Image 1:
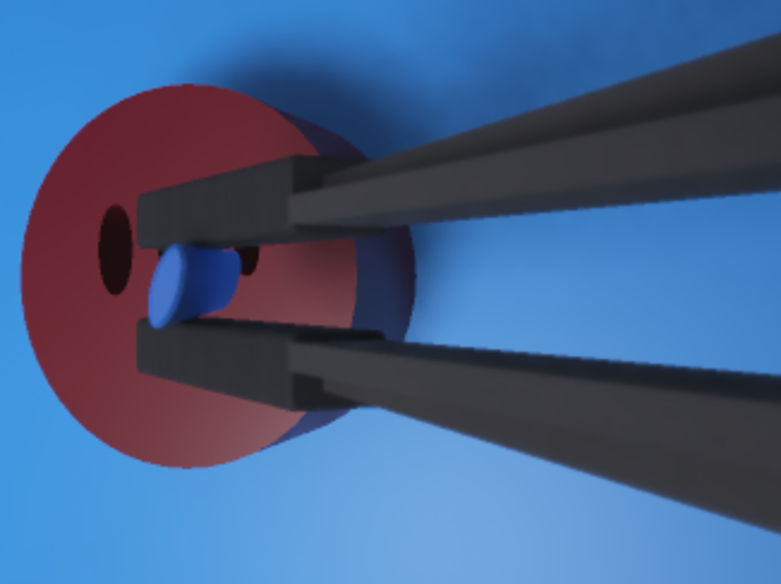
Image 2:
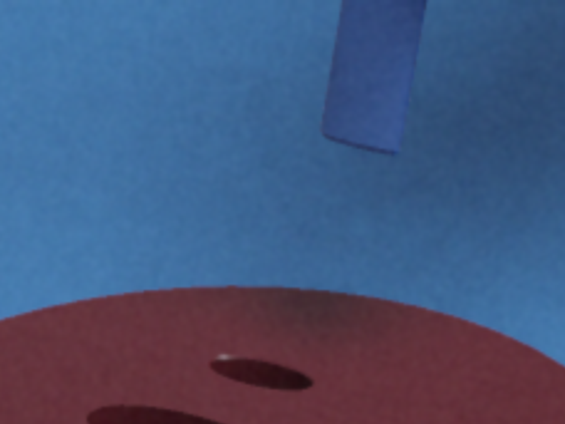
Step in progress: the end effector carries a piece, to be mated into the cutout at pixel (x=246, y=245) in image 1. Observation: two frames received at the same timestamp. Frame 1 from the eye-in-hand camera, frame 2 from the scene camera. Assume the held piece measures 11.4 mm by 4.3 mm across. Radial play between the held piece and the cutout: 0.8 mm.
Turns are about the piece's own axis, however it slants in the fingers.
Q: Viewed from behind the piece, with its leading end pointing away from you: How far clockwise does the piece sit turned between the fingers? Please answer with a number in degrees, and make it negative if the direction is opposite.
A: 16
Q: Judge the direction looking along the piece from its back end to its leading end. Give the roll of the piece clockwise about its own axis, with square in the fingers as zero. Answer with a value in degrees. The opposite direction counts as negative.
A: 16
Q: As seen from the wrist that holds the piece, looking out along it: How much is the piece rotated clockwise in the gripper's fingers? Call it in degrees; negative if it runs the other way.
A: 16
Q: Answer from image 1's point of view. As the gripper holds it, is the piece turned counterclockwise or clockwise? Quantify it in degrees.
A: 16° clockwise
